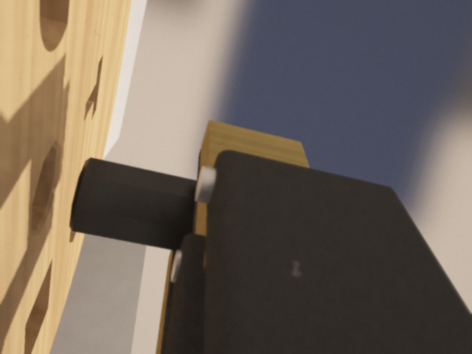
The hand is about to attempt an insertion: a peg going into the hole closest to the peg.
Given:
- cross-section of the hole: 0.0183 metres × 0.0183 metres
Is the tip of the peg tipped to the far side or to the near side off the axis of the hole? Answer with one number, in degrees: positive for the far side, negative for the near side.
-0.1
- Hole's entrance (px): (47, 188)
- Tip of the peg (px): (78, 194)
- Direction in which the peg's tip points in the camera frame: [-0.96, -0.21, -0.18]
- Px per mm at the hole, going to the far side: 0.9
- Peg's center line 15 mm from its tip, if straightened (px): (148, 208)
